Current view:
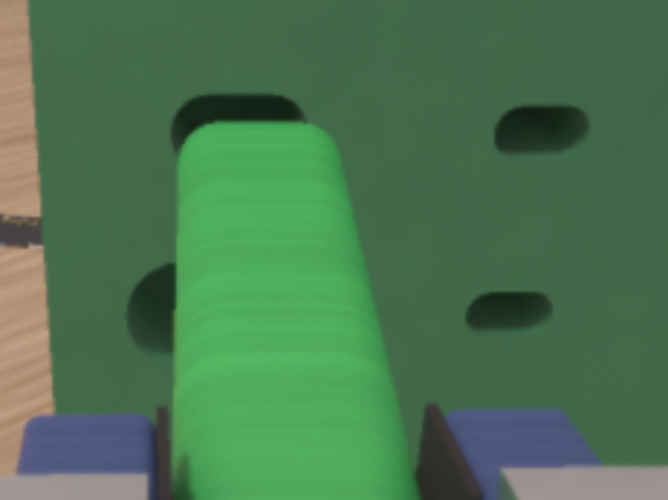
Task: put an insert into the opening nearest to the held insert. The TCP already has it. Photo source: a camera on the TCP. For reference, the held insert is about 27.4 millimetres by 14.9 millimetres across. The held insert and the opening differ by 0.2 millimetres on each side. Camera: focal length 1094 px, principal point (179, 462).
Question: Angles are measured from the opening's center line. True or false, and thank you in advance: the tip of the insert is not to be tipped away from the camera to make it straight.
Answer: False
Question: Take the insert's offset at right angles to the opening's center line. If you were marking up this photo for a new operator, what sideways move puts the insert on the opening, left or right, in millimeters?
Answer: Left, 1.9 mm
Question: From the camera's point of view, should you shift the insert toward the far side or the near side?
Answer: The far side
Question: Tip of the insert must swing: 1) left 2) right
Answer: 1
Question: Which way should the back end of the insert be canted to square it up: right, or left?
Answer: It should be canted right.
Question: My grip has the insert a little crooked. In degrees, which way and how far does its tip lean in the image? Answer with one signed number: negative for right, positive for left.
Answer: -4°
